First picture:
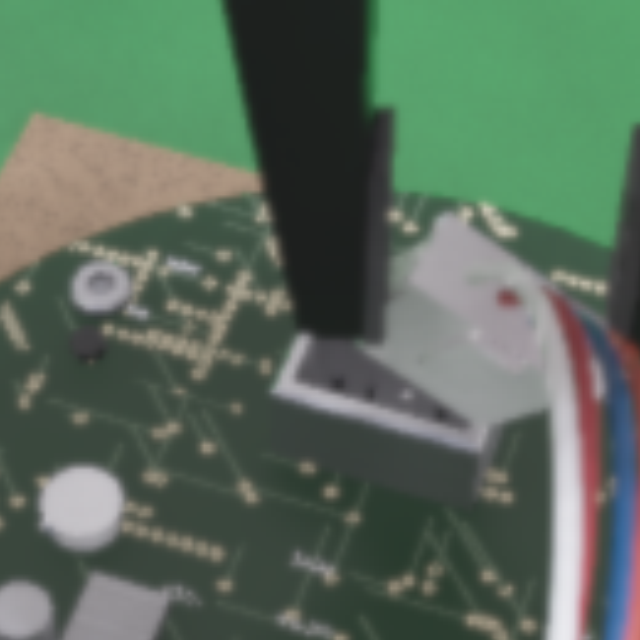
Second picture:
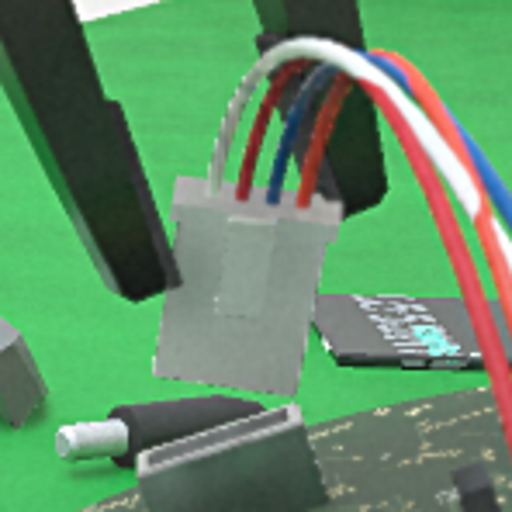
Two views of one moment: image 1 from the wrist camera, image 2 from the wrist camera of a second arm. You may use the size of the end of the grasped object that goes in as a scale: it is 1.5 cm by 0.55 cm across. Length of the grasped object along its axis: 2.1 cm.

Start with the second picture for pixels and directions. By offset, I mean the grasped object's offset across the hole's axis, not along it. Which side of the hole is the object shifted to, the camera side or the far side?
The camera side, 1 mm.
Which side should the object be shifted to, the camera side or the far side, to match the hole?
The far side, 1 mm.
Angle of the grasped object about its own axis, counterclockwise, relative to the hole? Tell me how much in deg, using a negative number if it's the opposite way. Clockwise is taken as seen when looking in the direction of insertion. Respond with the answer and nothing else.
-7
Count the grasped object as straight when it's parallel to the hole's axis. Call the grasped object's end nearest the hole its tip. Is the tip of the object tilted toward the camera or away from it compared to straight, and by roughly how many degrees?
Away from the camera, 23°
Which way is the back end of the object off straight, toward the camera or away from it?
Toward the camera, by 23°.
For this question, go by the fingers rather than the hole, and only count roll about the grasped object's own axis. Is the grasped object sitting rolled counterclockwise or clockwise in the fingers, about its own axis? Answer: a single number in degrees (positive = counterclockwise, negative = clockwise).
-27
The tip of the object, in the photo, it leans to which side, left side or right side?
left
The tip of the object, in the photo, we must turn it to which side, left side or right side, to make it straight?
right
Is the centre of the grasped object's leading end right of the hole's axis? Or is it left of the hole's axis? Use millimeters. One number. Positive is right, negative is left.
3
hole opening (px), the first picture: [390, 379]
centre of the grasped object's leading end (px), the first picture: [423, 351]
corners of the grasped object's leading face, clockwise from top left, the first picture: [364, 272], [514, 374], [483, 430], [330, 328]
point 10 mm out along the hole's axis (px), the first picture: [394, 305]
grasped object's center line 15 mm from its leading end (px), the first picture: [491, 323]
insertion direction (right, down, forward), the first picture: [-0.12, 0.62, 0.78]
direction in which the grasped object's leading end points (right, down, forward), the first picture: [-0.42, 0.16, 0.89]
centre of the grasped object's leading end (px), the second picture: [225, 374]
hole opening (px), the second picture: [216, 437]
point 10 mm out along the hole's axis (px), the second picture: [186, 351]
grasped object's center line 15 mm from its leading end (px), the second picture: [247, 251]
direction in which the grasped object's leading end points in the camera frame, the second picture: [-0.02, 0.80, 0.59]
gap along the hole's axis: 6 mm
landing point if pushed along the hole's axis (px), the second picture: [244, 431]
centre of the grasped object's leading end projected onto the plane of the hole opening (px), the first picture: [420, 399]
